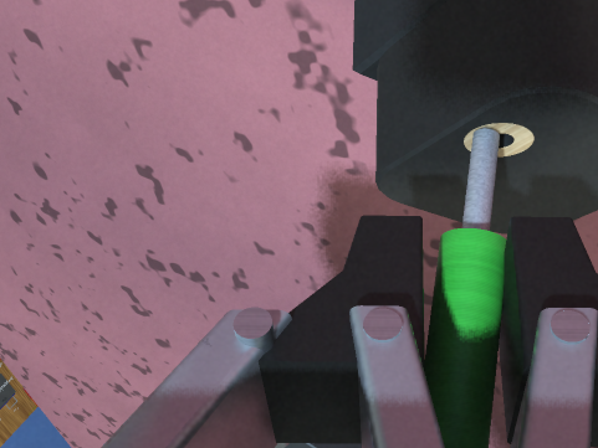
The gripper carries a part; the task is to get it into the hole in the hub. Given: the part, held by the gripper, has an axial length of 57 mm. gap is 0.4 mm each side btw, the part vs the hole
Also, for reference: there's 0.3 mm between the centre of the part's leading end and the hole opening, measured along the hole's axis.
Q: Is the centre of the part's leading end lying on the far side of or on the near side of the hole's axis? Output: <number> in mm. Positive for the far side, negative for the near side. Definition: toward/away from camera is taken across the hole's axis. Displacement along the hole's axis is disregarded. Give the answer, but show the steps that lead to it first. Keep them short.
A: Tip at (486, 132), hole at (498, 140)
Gap along the axis ≈ 0.3 mm
Pushed straight in, it lands at (486, 130)
Its miss has a component of 11.1 px to the near side
Scale that way ≈ 3.22 px/mm
Offset = 11.1 / 3.22 = 3.4 mm
Answer: -3.4
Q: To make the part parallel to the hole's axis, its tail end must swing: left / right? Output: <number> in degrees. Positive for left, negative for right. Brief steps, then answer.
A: Tip at (486, 132)
30 mm back along its center line: (465, 321)
If it were straight, that would be at (492, 323)
The difference has a component of 26.9 px left
At about 7.23 px/mm, that's 26.9 / 7.23 = 3.7 mm
Its tail end leans asin(3.7 / 30) = 7° that way, so its tip points right
Answer: -7
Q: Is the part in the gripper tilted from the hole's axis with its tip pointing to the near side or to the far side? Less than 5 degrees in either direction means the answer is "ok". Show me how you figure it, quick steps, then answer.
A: If it were straight, the part would be seen about 61° from end-on
It's seen about 60° from end-on
Its tail end leans 61 - 60 = 1° to the near side, so its tip points to the far side
Answer: ok
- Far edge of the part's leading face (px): (487, 136)
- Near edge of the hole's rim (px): (498, 132)
